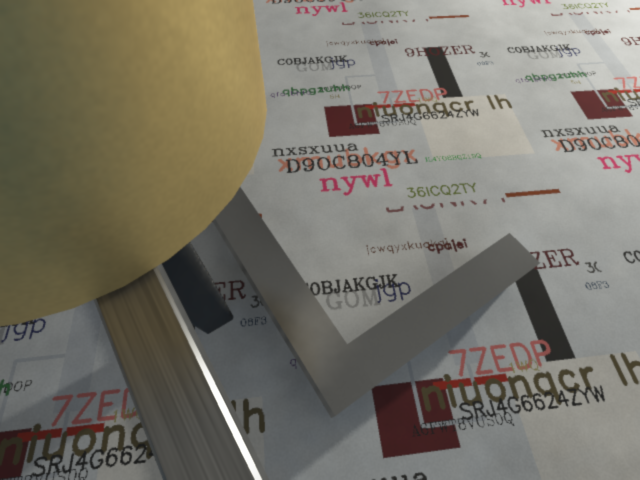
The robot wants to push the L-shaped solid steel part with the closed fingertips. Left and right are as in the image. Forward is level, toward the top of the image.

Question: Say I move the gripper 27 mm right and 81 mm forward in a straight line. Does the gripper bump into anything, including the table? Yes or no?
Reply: Yes
